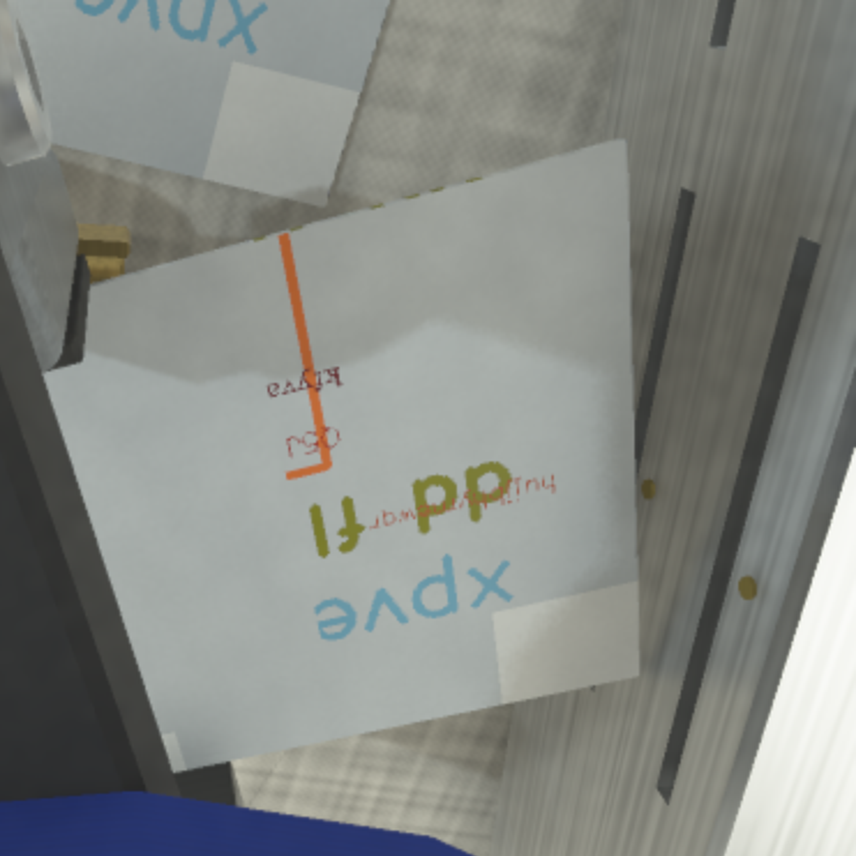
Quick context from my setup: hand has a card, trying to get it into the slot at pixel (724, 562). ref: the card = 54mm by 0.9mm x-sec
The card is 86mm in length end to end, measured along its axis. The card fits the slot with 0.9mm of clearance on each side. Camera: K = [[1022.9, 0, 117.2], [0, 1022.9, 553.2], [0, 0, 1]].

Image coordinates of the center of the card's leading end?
[633, 442]
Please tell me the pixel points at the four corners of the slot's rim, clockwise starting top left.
[799, 235], [821, 244], [668, 806], [655, 787]
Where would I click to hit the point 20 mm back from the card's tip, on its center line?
[413, 495]
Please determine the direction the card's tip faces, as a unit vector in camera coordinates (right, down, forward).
[0.96, -0.23, -0.13]
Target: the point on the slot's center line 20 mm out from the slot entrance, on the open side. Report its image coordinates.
[494, 577]
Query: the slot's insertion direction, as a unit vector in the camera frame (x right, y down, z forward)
[1.00, -0.07, -0.03]
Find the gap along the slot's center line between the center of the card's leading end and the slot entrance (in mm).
5.6 mm
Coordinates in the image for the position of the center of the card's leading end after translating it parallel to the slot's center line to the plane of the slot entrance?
[695, 438]
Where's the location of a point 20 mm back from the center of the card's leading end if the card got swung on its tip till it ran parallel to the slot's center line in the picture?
[412, 458]
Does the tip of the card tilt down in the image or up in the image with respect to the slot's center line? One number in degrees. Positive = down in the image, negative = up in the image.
-9.5
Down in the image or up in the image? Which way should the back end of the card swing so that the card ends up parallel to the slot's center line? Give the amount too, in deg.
up, 9.5°
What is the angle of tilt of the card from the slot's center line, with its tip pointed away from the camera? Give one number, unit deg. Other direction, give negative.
-6.0
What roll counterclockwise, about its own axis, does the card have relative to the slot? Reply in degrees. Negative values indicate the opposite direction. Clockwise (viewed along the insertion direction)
+0.5
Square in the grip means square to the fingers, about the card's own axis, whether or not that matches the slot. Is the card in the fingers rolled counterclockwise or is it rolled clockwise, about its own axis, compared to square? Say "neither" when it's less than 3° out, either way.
neither
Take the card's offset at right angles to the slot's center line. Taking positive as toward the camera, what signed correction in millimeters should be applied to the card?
+3.4 mm
